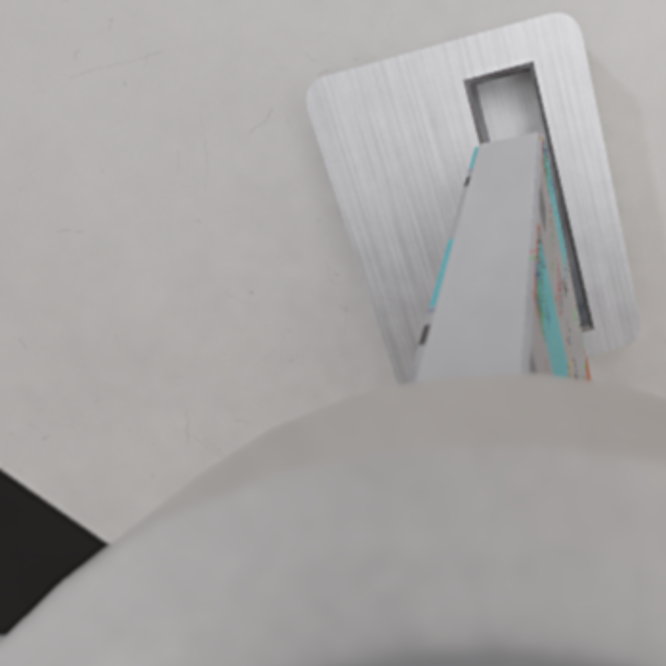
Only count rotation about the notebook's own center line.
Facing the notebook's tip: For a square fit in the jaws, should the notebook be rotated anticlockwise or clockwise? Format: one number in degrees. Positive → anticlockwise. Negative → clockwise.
14
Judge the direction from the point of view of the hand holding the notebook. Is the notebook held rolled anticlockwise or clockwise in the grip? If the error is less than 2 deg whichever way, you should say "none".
Anticlockwise
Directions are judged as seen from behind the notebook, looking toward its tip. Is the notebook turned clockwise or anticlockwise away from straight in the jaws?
Anticlockwise
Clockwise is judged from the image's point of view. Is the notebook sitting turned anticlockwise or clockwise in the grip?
Anticlockwise
